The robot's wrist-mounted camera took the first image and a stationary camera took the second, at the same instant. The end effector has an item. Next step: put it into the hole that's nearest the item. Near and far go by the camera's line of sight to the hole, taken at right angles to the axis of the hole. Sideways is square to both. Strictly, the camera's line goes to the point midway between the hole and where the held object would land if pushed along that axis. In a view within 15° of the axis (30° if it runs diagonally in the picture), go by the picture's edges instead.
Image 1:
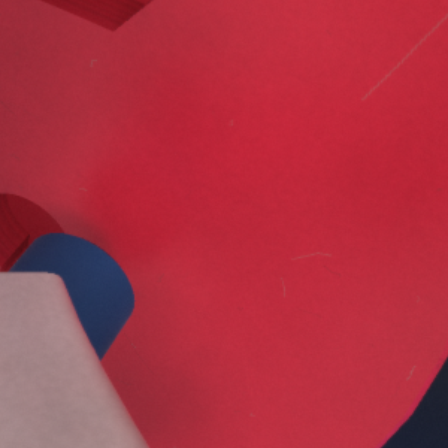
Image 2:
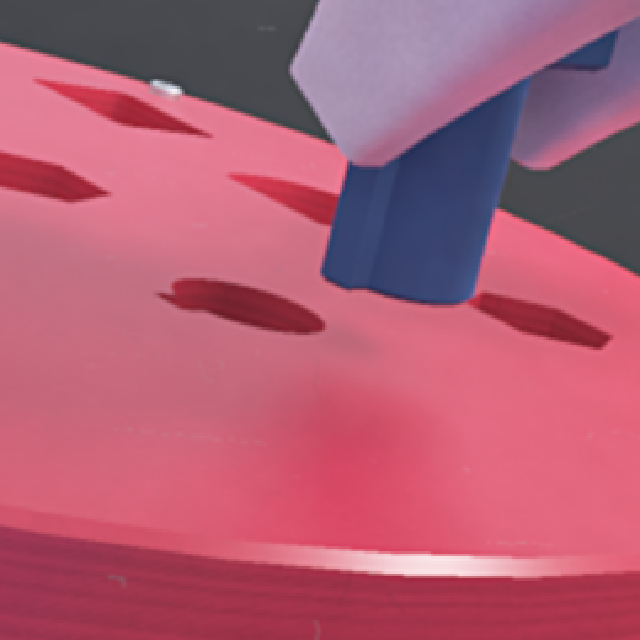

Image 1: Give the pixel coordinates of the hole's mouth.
(22, 240)
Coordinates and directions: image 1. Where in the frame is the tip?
(82, 278)
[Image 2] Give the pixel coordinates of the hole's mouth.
(249, 305)
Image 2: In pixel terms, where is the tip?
(399, 282)
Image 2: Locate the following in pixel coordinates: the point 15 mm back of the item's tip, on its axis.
(431, 155)
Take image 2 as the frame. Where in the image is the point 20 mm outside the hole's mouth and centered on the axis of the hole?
(297, 138)
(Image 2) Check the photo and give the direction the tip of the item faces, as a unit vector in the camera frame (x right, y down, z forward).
[-0.26, 0.94, 0.20]
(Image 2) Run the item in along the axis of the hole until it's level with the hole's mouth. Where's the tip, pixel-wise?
(378, 349)
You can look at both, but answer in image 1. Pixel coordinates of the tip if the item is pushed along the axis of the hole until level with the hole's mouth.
(107, 244)
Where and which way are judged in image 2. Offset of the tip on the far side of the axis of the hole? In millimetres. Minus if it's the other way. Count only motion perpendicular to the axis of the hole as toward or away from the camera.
-3.3
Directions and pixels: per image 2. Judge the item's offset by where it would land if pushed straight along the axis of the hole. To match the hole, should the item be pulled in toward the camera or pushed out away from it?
Pushed out
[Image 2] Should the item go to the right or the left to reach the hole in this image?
The left
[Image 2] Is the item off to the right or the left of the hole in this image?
The right
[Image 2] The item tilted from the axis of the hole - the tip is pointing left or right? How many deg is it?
Right, 2°
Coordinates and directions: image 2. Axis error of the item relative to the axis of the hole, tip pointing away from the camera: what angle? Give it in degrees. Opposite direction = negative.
2
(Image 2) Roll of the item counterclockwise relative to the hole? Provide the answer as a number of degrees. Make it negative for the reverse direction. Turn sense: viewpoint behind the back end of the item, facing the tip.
7
